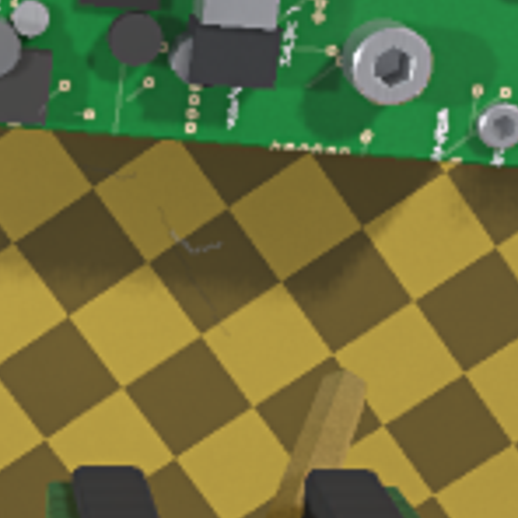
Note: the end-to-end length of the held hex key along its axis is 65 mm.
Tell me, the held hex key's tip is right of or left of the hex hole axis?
left

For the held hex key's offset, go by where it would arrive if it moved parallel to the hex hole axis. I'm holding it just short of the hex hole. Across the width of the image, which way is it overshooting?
To the left.

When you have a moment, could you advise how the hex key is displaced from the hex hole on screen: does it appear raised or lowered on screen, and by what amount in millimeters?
Lowered, 18.5 mm

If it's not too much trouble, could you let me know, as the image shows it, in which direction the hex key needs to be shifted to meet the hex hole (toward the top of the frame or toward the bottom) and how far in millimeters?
Toward the top of the frame, 18.5 mm

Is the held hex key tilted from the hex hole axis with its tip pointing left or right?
right

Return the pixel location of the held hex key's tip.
(344,389)

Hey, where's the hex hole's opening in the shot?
(393,67)

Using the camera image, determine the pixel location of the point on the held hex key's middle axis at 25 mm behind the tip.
(308,484)

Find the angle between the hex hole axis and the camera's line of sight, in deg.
19 deg

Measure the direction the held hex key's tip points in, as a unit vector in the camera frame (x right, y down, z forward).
[0.36, -0.21, 0.91]

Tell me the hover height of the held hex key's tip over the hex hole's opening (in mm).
57.8 mm

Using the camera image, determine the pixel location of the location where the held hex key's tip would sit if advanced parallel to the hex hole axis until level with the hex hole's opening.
(230,215)
